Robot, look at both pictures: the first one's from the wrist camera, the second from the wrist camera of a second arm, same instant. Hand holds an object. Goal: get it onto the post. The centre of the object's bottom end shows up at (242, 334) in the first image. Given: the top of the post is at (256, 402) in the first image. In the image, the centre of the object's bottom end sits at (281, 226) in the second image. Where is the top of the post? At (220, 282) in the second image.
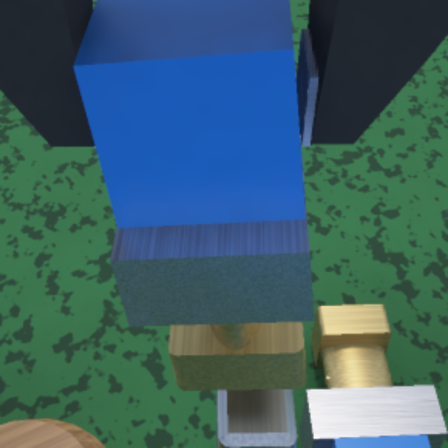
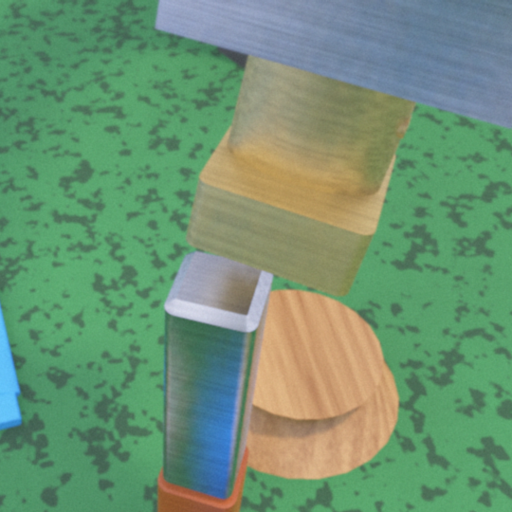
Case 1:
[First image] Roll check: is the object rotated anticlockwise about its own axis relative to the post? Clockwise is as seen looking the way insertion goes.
No
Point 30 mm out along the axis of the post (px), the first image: (262, 331)
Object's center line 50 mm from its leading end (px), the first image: (214, 160)
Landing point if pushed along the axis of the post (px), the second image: (273, 281)
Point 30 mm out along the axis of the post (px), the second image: (232, 144)
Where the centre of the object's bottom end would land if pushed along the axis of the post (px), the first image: (240, 364)
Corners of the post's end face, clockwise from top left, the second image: (195, 251), (263, 265), (247, 316), (175, 299)

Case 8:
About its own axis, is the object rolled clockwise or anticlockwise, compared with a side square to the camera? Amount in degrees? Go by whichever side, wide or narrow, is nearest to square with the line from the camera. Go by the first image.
Clockwise, 8 deg

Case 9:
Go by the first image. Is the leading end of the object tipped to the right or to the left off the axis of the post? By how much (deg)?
Right, 8 deg

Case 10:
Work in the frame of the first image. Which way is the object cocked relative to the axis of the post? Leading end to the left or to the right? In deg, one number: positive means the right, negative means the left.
8

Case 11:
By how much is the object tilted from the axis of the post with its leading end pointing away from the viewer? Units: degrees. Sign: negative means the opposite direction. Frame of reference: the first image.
-6
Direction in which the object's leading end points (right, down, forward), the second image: [-0.11, 0.73, 0.67]

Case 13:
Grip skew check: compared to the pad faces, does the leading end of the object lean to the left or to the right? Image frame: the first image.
Right

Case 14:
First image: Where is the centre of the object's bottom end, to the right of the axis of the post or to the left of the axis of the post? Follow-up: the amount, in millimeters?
Left, 4 mm

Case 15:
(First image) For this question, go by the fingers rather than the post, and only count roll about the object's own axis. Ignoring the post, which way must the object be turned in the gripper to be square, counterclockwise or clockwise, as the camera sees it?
It must be turned counterclockwise in the gripper.

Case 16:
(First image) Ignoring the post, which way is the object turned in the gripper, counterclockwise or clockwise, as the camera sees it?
It's turned clockwise in the gripper.

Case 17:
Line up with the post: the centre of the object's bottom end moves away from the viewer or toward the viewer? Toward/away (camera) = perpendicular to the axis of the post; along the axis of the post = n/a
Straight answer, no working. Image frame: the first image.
Toward

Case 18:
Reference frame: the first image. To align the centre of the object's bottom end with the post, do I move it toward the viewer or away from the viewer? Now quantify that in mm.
Toward, 8 mm
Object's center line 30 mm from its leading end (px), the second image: (337, 57)
